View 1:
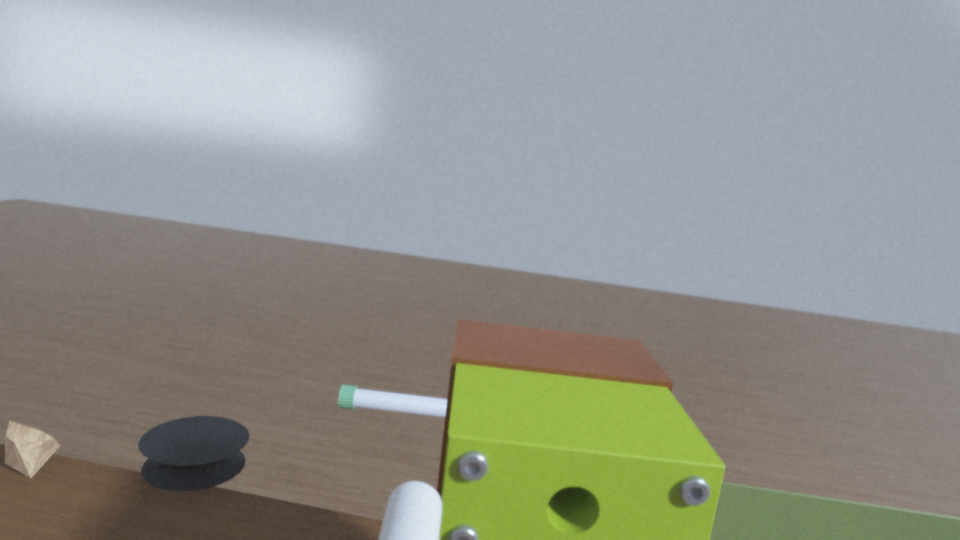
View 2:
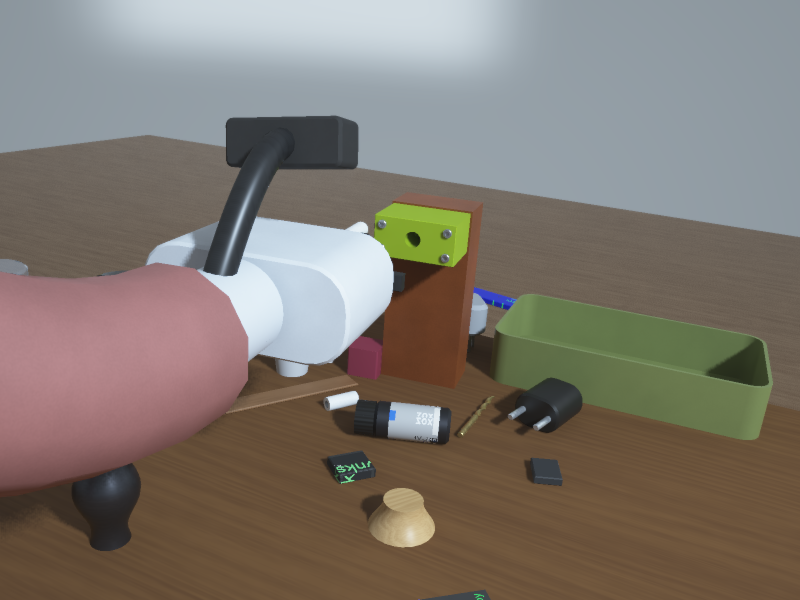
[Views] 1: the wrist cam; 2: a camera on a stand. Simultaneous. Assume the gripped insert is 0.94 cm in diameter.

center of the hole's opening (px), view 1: (573,510)
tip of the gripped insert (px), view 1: (414,505)
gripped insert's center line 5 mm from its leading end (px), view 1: (411,523)
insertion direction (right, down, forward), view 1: [0.01, -0.20, 0.98]
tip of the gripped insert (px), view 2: (361,229)
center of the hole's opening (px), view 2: (412,239)
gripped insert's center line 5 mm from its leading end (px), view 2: (358,230)
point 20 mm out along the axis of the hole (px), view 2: (403,247)
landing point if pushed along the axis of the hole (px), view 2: (368,224)
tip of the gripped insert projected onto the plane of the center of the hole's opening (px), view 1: (422,467)
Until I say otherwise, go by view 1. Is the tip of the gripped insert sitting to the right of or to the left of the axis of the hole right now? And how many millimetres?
left, 29.5 mm
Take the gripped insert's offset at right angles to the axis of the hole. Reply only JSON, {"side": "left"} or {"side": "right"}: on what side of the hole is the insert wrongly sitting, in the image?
{"side": "left"}
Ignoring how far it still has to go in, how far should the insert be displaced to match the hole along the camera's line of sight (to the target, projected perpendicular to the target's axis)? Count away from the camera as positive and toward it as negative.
+10.5 mm
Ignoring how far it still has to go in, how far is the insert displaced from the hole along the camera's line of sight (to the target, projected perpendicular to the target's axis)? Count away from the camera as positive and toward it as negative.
-10.5 mm
